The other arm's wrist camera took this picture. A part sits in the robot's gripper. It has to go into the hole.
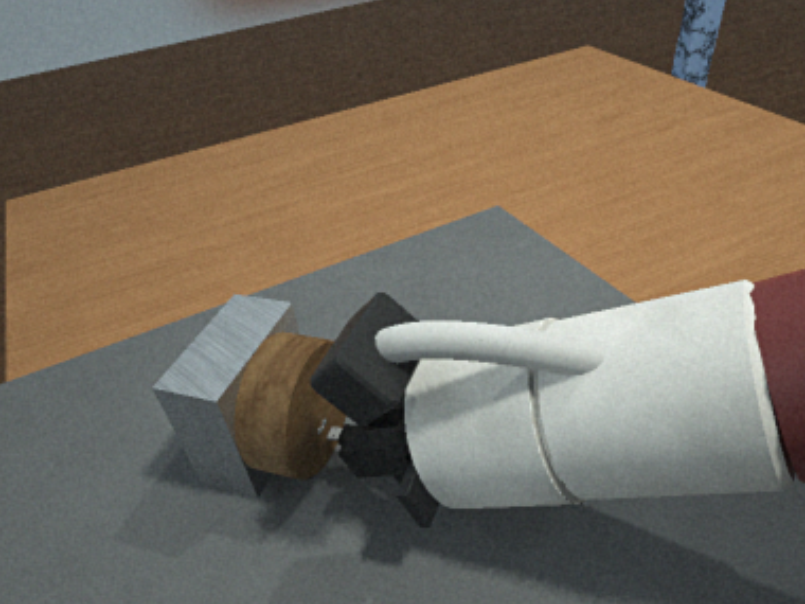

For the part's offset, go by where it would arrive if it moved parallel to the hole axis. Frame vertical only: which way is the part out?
Toward the bottom
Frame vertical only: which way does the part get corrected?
Toward the top
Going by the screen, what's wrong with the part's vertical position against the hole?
It's low
